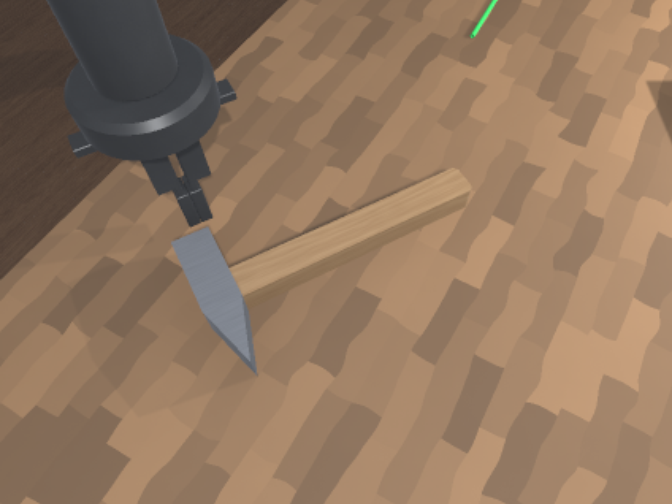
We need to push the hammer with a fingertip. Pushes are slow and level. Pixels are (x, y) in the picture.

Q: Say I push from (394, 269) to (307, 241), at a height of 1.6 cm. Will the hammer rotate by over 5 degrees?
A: Yes.

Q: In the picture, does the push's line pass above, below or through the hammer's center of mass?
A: Above it

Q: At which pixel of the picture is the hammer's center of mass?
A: (232, 284)
